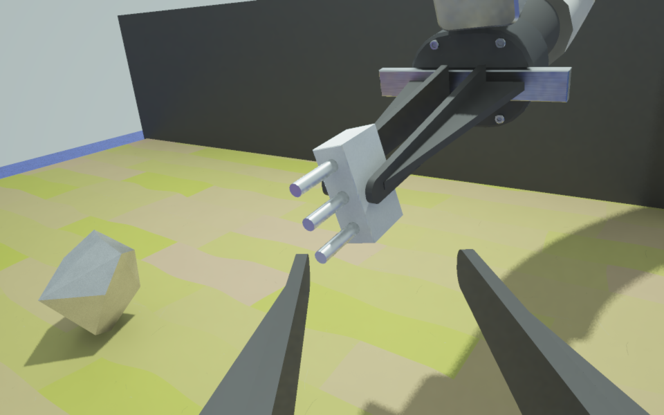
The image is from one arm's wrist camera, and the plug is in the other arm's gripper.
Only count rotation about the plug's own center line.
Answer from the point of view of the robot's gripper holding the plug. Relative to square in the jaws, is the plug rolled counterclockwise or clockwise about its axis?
Clockwise
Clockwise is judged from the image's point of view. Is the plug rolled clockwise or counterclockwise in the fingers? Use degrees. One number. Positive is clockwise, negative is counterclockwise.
-14
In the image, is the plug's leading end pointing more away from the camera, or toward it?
Toward
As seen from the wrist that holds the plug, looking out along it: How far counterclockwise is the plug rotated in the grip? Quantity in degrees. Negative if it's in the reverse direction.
-14
